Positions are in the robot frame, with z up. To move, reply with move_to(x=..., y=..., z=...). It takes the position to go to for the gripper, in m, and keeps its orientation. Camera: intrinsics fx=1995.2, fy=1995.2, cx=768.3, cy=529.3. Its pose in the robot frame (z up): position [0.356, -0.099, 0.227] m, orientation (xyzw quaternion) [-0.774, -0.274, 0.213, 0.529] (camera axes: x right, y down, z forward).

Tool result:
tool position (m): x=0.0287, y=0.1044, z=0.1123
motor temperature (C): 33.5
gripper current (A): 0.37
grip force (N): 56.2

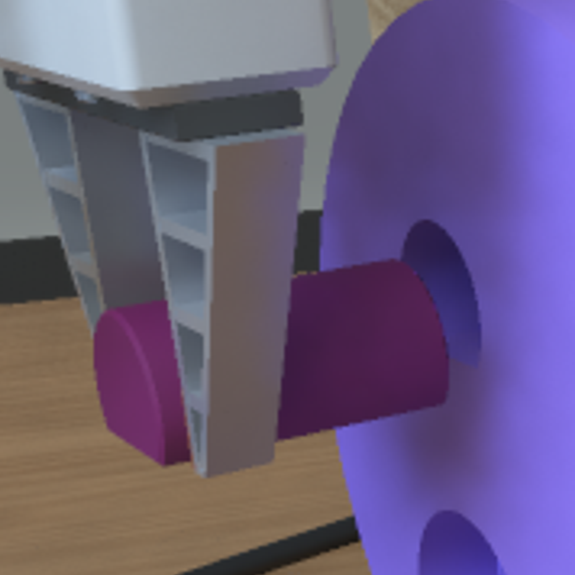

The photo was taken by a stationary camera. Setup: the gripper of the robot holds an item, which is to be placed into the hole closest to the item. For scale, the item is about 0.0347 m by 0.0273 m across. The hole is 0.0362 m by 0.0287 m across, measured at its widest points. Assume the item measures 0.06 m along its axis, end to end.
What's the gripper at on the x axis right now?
0.0287

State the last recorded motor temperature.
33.5 C

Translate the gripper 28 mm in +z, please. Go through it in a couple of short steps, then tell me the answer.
Now at x=0.0287, y=0.1044, z=0.1123
Move by x=0.0000, y=0.0000, z=0.0280
x: 0.0287 + 0.0000 = 0.0287
y: 0.1044 + 0.0000 = 0.1044
z: 0.1123 + 0.0280 = 0.1403
Answer: move_to(x=0.0287, y=0.1044, z=0.1403)
